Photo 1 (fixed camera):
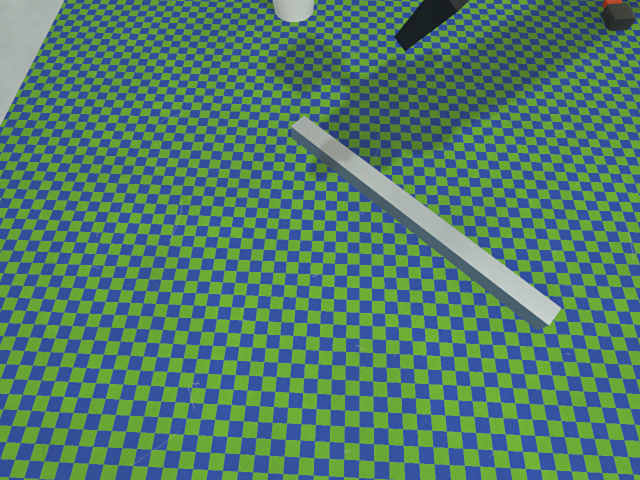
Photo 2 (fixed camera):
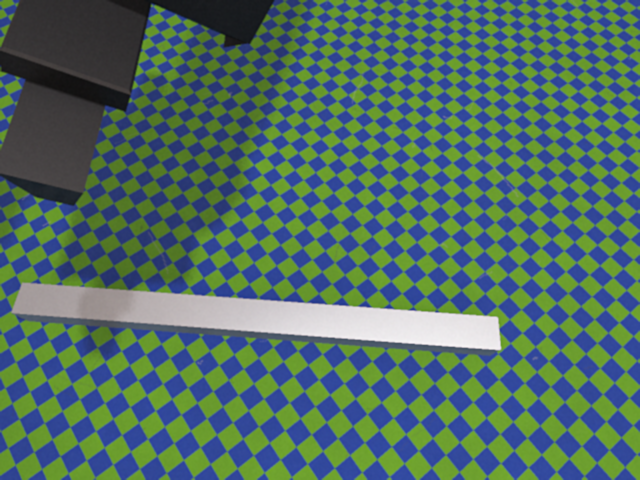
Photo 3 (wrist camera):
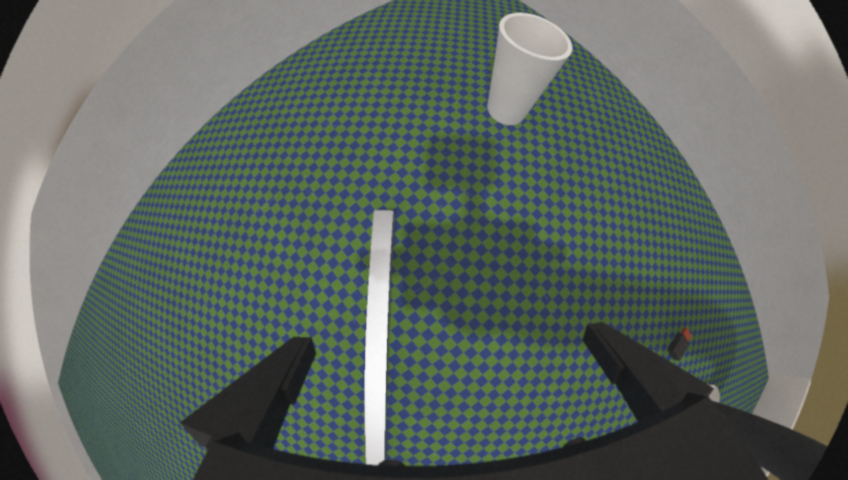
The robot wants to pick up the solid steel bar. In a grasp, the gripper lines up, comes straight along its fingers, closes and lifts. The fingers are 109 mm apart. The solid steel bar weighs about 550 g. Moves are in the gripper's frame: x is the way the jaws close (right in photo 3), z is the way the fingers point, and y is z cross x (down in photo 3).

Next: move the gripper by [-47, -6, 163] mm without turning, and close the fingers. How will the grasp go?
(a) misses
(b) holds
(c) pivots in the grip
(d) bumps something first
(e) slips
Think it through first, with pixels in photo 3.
Open fingertips: [326, 219] and [444, 215]
Their height above the table: 10 mm
Way in: clear.
The fingers overlap it by 10 mm from their tips.
Width at the pads: 17 mm
Once gripped, the pads press on it about 5° from head-on.
Weight: about 550 g
Center of mass: [377, 355]
That's more twist than the pads can resist.
Answer: c

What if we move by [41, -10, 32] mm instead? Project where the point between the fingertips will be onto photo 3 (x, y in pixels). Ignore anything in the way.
[534, 277]

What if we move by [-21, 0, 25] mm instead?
[401, 310]
